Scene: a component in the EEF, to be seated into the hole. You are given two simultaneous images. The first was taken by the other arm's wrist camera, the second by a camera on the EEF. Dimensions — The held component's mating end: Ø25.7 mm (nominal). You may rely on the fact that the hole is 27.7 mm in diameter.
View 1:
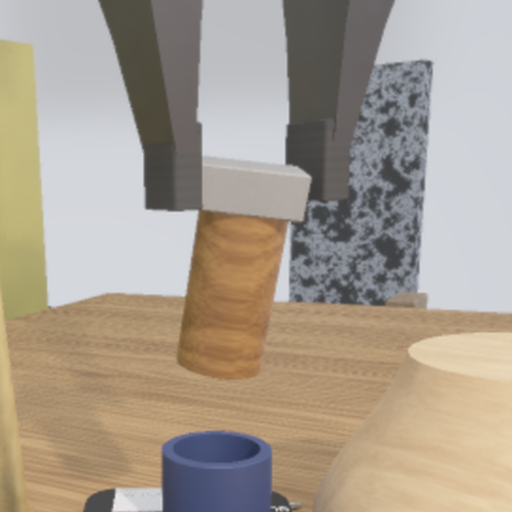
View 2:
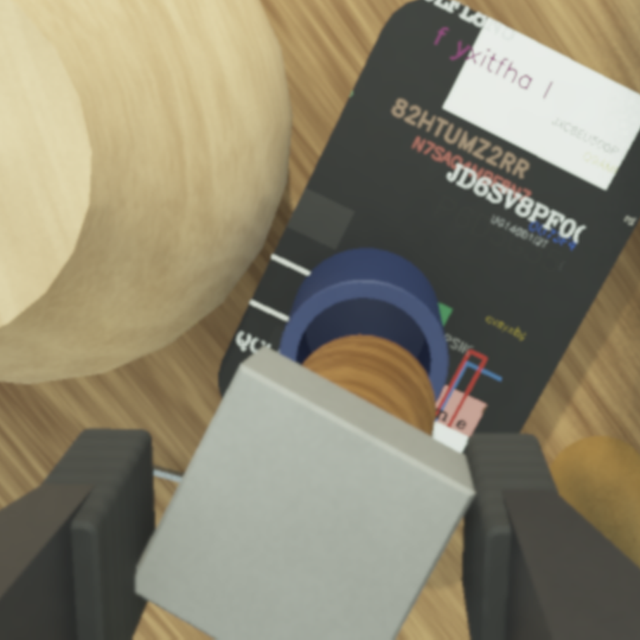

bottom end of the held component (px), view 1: (217, 364)

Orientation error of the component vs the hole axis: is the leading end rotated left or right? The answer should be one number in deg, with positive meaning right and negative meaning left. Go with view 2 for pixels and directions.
6

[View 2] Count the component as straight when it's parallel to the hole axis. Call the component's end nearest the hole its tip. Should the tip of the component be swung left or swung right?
It should be swung left.
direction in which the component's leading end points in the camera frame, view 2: [0.10, -0.05, 0.99]
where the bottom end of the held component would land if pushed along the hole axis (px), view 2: (365, 354)
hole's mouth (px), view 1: (216, 447)
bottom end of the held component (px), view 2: (362, 408)
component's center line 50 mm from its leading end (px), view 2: (311, 512)
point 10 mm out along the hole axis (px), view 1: (216, 417)

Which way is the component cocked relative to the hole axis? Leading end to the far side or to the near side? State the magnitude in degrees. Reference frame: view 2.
far side, 8°

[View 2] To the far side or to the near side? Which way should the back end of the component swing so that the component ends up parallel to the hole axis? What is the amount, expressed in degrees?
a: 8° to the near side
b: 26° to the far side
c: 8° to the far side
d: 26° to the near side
c
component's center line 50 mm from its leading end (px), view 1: (246, 198)
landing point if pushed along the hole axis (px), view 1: (217, 449)
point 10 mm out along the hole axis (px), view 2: (362, 380)
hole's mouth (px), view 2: (363, 362)
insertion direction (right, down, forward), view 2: [0.00, -0.20, 0.98]

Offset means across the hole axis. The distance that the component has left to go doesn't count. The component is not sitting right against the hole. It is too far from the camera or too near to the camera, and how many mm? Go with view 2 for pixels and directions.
Too near to the camera, by 2 mm.

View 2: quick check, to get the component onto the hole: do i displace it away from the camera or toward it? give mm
away from the camera, 2 mm
